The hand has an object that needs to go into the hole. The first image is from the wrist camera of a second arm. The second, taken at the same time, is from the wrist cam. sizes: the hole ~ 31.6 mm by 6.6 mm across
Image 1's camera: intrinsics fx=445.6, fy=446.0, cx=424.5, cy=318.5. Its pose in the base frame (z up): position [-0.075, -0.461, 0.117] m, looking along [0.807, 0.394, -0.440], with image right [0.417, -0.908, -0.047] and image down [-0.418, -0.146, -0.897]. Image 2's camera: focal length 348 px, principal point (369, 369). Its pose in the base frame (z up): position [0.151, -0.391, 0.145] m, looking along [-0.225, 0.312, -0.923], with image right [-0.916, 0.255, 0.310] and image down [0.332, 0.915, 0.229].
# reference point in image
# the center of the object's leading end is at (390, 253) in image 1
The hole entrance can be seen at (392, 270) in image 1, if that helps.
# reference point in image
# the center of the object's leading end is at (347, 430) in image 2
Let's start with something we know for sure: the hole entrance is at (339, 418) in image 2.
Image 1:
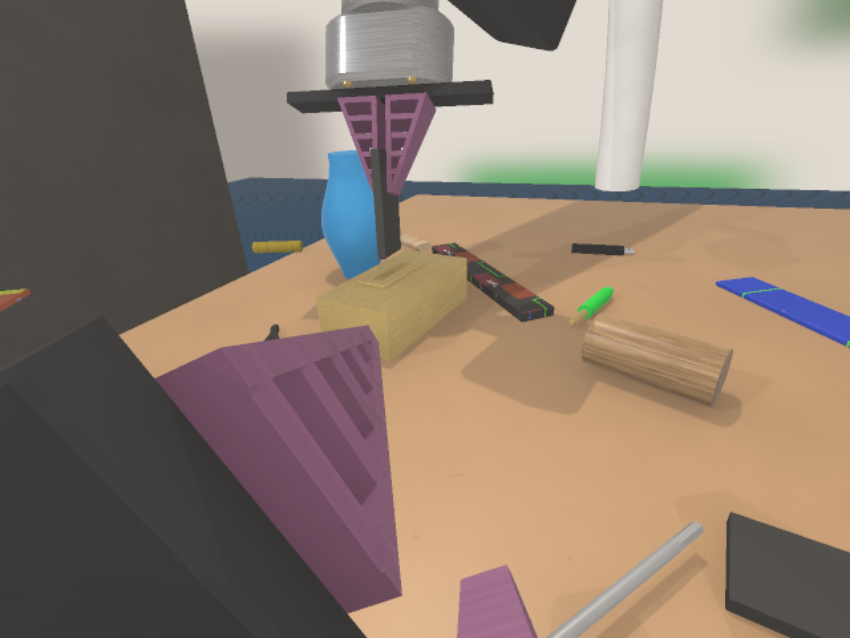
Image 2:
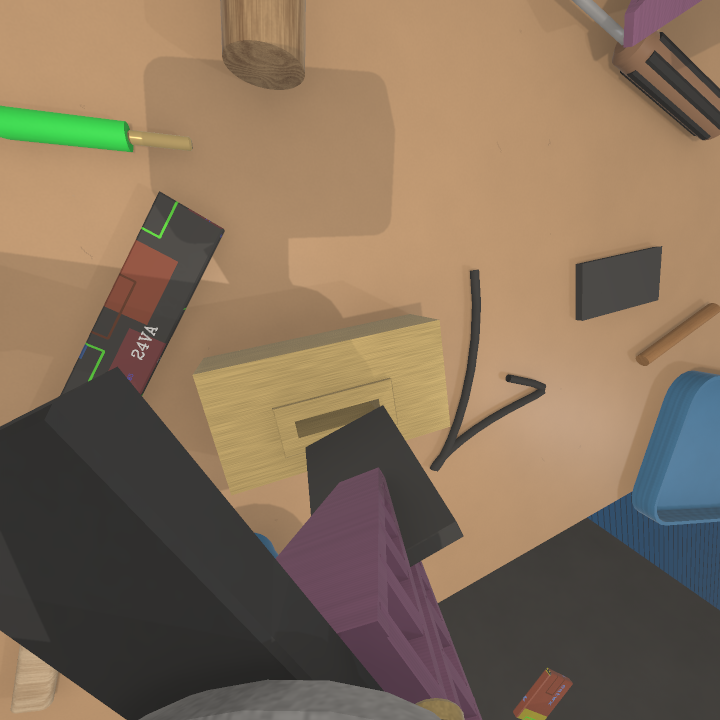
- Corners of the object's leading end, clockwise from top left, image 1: (378, 258), (394, 248), (401, 248), (385, 259)
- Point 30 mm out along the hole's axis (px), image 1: (388, 219)
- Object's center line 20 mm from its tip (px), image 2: (358, 463)
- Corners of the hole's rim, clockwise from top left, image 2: (294, 421), (378, 398), (381, 414), (298, 438)
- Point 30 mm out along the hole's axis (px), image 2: (364, 455)
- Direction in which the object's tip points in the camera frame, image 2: [-0.21, -0.30, 0.93]
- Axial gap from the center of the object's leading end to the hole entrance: 10.4 mm
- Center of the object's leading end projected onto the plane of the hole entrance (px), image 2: (340, 419)
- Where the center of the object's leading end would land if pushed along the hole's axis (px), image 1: (391, 270)

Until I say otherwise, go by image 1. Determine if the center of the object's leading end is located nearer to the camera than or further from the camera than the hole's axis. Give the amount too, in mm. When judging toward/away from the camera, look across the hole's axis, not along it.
Further, 0.4 mm

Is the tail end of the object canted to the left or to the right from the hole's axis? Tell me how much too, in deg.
Right, 1 degree

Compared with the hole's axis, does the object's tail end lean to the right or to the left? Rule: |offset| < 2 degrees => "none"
none

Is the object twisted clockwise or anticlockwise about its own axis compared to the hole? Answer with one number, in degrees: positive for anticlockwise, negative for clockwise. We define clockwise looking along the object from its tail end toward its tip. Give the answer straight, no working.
17

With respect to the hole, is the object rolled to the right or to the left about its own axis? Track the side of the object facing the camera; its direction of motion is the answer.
Right

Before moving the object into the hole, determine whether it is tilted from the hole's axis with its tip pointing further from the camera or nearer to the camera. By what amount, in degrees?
Nearer, 7 degrees

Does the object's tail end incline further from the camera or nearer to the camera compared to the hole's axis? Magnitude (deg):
Further, 7 degrees

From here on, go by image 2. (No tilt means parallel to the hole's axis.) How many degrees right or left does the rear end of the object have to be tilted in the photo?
6° right.

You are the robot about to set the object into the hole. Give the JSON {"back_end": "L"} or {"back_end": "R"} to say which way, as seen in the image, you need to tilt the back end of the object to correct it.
{"back_end": "R"}

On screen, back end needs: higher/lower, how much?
Higher, 4°

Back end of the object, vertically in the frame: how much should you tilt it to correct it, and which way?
4°, up
